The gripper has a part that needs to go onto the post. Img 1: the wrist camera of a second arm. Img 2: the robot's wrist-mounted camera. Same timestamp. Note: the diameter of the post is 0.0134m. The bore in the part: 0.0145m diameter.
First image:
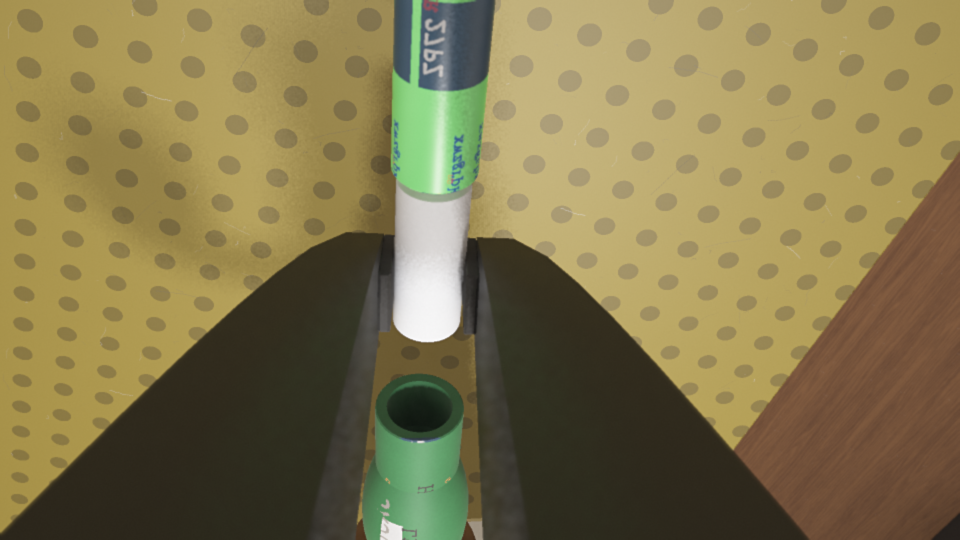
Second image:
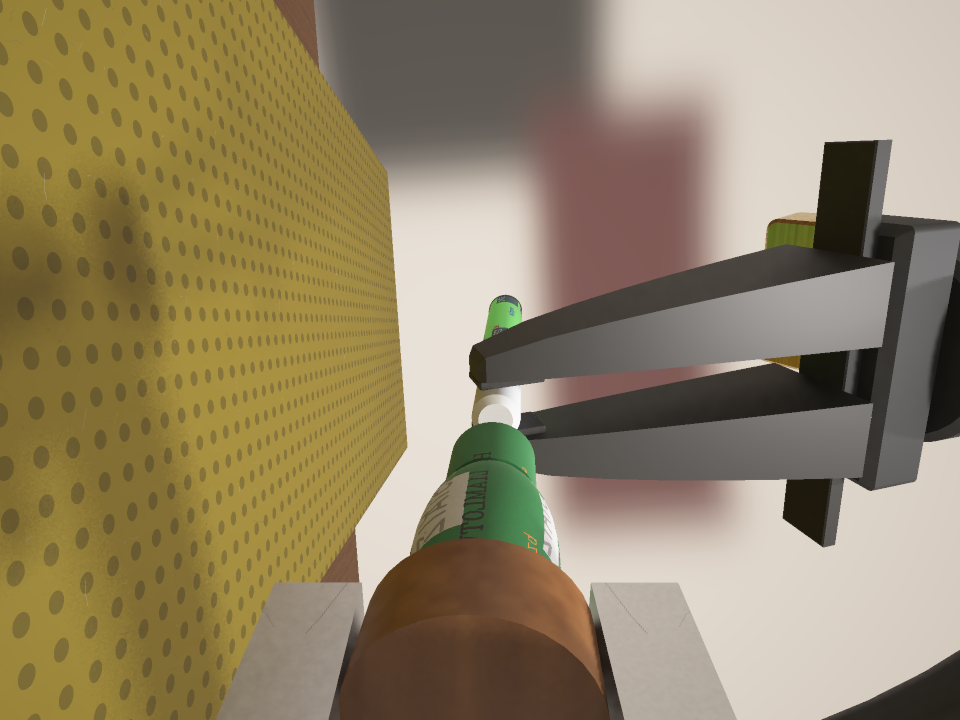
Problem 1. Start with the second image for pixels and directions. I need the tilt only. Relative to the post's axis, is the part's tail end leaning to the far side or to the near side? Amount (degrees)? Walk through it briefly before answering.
If it were straight, the part would be seen about 26° from end-on
It's seen about 26° from end-on
Its tail end leans 26 - 26 = 0°
So: 0 degrees
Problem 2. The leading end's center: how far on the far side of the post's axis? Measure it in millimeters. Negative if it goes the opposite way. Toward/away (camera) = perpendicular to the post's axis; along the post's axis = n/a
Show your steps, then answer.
The second image: leading end at (492, 460), post at (495, 420)
The first image: leading end at (419, 406), post at (426, 324)
Let g be the gap along the axis, d the offset away from the second image's camera, and s the offset to the right in the second image
s ≈ 0.2 mm
In the second image it looks 9.3 mm out along the axis: 0.38 g + 0.93 d = 9.3
In the first image it looks 17.9 mm out along the axis: 0.7 g - 0.09 d + 0.71 s = 17.9
Solving: g = 25.3 mm, d = -0.3 mm
So: -0.3
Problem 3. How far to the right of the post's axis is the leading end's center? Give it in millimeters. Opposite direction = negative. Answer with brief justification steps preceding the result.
Leading end at (492, 460), post at (495, 420)
Gap along the axis ≈ 25.4 mm
Pushed straight on, it lands at (496, 418)
Its miss has a component of 0.7 px right
Scale that way ≈ 3.71 px/mm
Offset = 0.7 / 3.71 = 0.2 mm
So: 0.2
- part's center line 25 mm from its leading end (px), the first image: (416, 473)
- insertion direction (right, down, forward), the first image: [0.08, -0.74, -0.67]
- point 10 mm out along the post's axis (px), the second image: (494, 435)
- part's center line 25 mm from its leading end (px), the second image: (488, 517)
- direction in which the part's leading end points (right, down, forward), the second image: [0.06, -0.30, 0.95]
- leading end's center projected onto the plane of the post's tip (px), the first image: (424, 325)
